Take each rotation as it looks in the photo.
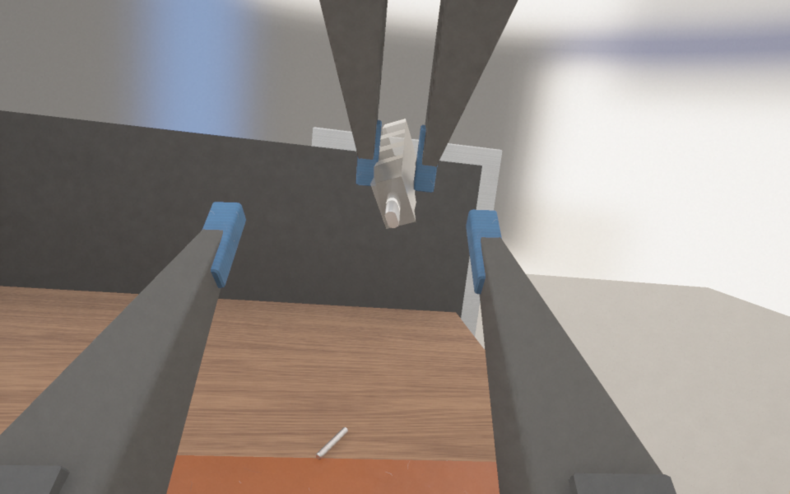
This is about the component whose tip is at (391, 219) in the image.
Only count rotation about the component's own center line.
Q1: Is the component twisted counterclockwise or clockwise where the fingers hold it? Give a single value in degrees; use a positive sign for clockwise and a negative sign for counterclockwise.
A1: -22
